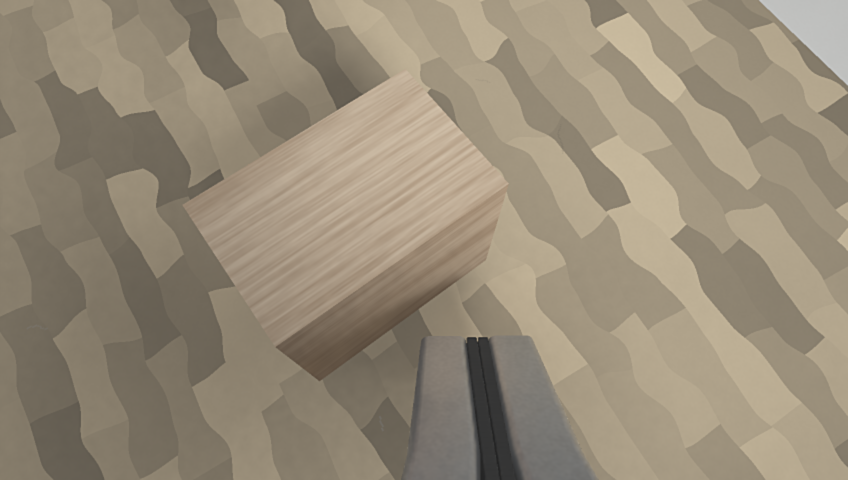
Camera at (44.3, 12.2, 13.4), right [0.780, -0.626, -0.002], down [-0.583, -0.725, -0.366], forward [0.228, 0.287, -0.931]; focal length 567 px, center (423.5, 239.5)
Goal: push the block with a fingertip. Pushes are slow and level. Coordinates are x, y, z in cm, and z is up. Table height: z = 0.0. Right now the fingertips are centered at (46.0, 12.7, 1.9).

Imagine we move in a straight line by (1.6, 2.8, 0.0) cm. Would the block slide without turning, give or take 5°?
No

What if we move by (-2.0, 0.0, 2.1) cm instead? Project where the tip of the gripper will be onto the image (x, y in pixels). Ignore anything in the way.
(389, 452)

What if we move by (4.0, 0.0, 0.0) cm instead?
(617, 266)
